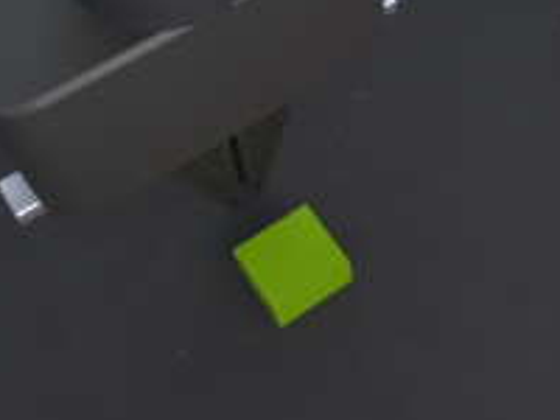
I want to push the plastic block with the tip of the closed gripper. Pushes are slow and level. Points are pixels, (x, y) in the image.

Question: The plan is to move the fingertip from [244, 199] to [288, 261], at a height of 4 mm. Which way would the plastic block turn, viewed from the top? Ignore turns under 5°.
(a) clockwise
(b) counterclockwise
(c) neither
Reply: c
